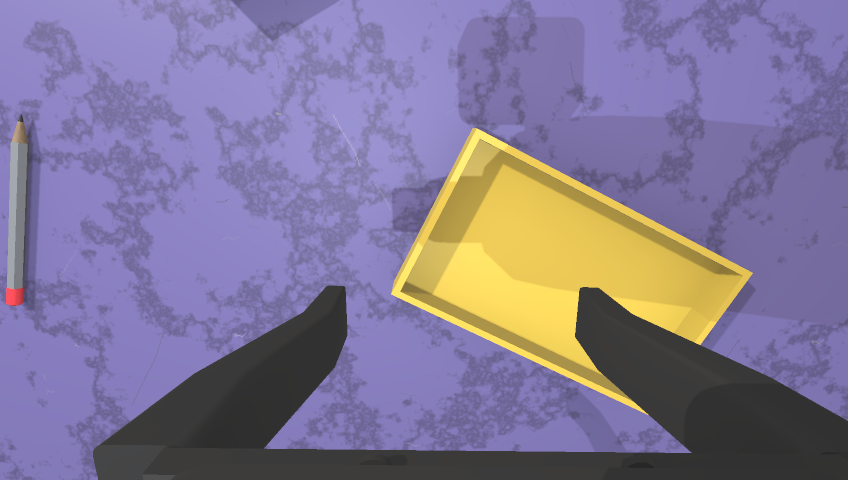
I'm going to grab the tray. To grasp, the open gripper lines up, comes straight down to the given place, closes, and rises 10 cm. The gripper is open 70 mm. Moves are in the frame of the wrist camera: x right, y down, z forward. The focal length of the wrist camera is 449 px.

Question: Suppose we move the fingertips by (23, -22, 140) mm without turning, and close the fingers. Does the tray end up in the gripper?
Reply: No.

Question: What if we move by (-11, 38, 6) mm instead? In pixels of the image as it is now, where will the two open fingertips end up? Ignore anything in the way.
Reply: (314, 429) and (535, 431)

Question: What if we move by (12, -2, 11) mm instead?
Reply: (388, 298) and (601, 300)

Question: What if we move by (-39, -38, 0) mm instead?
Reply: (219, 186) and (449, 187)

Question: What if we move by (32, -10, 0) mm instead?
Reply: (451, 277) and (682, 278)

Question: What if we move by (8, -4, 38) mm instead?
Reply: (383, 285) and (563, 286)

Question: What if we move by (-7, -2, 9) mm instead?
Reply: (329, 301) and (546, 302)

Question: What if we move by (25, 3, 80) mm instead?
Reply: (426, 291) and (571, 292)

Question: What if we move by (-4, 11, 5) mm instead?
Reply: (337, 345) and (559, 346)
